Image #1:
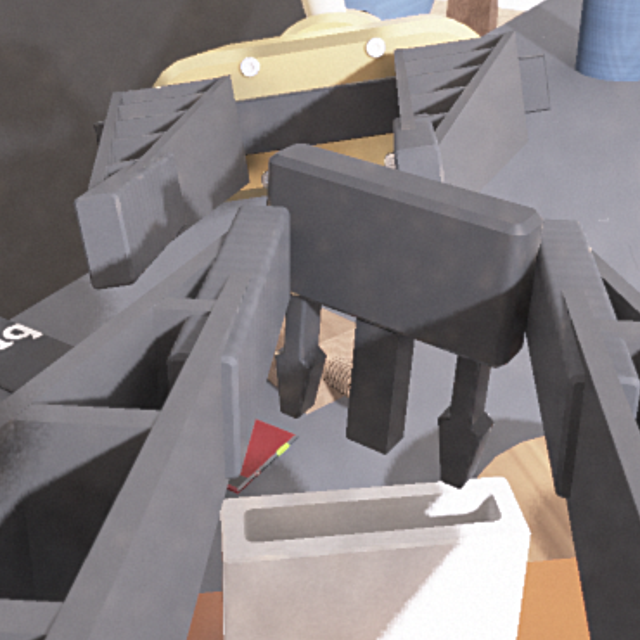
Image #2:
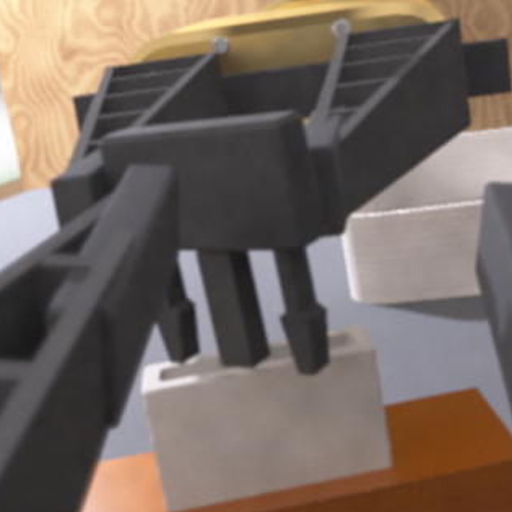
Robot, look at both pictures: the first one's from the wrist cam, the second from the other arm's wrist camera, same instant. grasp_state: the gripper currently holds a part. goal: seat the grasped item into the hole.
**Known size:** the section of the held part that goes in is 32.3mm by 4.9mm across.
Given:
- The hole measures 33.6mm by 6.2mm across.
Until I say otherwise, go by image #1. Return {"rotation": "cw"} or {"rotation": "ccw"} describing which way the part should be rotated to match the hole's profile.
{"rotation": "ccw"}
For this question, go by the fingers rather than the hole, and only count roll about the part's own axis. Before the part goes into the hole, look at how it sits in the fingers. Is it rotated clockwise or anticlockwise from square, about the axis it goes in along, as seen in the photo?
It's rotated clockwise from square.
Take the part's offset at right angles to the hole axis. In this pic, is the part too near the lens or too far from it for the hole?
Too far
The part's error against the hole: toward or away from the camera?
Away
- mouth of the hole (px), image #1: (373, 515)
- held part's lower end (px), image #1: (374, 440)
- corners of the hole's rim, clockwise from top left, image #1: (242, 509), (491, 489), (504, 521), (244, 543)
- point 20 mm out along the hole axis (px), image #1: (381, 385)
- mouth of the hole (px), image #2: (256, 356)
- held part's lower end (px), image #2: (246, 362)
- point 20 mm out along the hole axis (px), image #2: (236, 244)
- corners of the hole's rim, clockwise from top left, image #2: (159, 368), (349, 331), (356, 344), (158, 382)
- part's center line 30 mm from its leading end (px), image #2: (206, 181)
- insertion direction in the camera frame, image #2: [0.16, 0.97, 0.18]
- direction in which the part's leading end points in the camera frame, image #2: [0.20, 0.96, 0.18]
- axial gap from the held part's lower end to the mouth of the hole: 3.6 mm
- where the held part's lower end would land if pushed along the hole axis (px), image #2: (250, 383)
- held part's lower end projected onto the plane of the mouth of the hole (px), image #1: (373, 461)
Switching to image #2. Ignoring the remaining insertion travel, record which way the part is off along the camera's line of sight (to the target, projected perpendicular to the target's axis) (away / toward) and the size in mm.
Toward, 10.8 mm
